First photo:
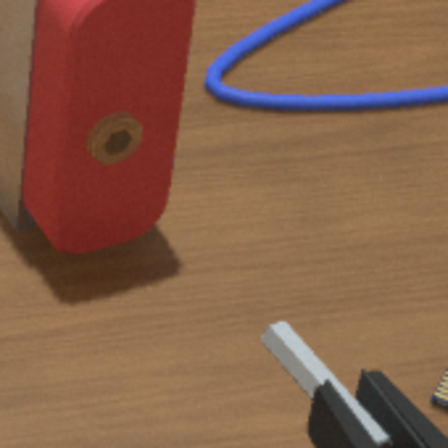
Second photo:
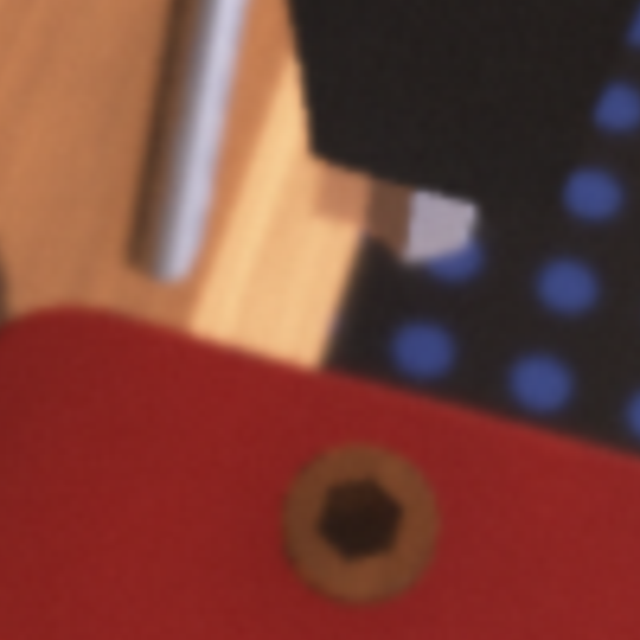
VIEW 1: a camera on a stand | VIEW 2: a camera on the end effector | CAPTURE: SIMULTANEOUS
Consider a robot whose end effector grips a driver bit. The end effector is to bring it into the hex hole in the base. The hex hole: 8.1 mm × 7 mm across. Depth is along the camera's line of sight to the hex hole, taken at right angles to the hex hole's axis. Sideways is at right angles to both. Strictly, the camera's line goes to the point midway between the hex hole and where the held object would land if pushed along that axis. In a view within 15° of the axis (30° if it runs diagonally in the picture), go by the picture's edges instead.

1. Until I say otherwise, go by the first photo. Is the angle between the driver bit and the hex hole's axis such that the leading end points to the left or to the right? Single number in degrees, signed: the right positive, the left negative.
-2
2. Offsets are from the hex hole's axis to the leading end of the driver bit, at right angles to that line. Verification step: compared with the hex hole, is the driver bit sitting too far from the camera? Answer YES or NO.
NO
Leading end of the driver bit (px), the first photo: (273, 332)
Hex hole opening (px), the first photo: (118, 142)
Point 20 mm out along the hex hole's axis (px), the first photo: (159, 194)
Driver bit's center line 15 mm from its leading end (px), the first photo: (315, 379)
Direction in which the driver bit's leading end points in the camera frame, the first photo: [-0.40, -0.55, 0.73]
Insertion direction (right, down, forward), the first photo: [-0.36, -0.57, 0.74]
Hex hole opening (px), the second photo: (359, 519)
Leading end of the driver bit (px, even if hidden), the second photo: (421, 211)
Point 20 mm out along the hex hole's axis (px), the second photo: (367, 447)
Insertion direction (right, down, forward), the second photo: [0.00, 0.42, 0.91]
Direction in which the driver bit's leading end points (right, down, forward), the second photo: [0.01, 0.38, 0.93]
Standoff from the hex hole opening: 70 mm
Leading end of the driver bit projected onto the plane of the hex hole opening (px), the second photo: (378, 522)
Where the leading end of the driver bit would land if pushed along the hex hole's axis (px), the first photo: (118, 137)
